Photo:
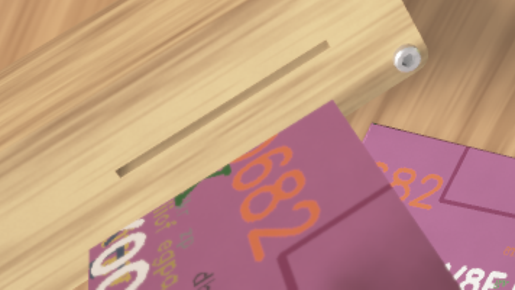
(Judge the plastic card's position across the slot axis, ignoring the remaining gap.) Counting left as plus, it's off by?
5.6 mm
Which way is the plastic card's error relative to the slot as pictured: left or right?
Left
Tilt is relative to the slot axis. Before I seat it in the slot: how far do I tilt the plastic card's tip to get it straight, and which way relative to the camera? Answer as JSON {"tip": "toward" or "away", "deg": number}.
{"tip": "toward", "deg": 9}
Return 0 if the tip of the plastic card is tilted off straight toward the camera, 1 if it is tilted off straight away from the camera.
1
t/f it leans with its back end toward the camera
true
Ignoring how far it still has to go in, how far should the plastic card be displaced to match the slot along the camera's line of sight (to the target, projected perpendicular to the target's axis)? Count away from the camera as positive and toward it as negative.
+3.9 mm
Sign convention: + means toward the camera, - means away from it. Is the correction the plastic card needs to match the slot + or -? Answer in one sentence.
The correction is -.
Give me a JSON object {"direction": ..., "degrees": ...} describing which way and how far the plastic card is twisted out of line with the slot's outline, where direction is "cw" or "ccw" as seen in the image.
{"direction": "cw", "degrees": 2}
